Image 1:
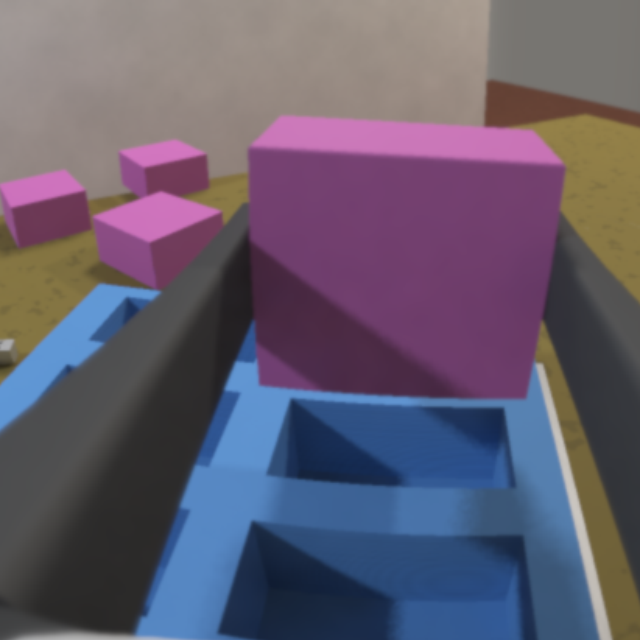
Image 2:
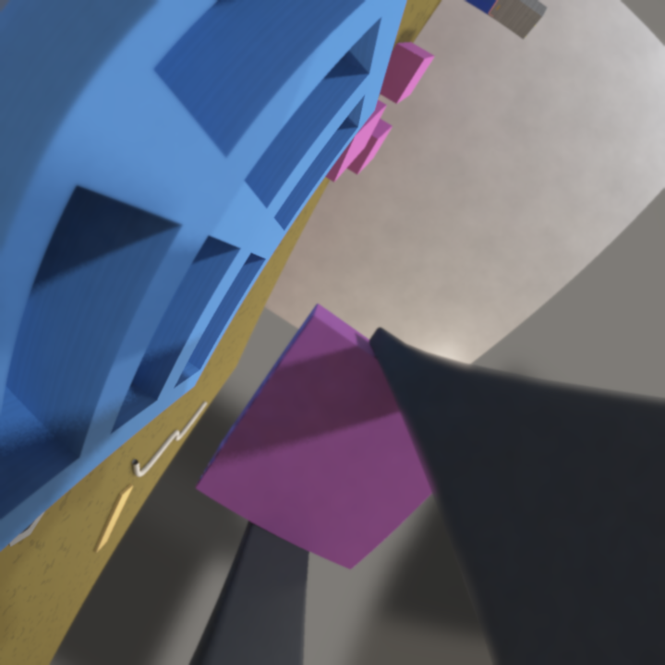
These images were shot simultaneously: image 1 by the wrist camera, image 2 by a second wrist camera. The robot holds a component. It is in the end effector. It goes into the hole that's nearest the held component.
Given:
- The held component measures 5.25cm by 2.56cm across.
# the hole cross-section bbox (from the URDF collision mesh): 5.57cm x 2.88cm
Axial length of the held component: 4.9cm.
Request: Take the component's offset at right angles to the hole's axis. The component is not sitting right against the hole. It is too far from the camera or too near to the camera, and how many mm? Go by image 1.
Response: Too near to the camera, by 1.6 mm.
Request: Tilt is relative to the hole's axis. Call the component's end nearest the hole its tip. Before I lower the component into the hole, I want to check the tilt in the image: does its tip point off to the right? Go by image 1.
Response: No
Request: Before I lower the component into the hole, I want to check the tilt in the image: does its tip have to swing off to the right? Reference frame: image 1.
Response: Yes
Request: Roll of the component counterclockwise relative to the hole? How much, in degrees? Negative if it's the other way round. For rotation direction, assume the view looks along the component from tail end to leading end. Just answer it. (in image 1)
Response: 2
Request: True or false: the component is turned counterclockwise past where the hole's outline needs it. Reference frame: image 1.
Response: True
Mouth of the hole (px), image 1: (393, 442)
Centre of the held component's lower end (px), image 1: (393, 360)
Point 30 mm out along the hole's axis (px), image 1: (394, 342)
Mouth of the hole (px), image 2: (174, 335)
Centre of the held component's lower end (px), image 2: (255, 393)
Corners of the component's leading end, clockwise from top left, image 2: (317, 302), (312, 314), (194, 487), (221, 441)
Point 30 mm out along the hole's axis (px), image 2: (269, 399)
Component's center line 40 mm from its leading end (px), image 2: (381, 471)
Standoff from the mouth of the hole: 26.3 mm
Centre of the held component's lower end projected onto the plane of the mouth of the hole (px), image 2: (171, 336)
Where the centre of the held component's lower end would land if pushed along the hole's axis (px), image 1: (392, 447)
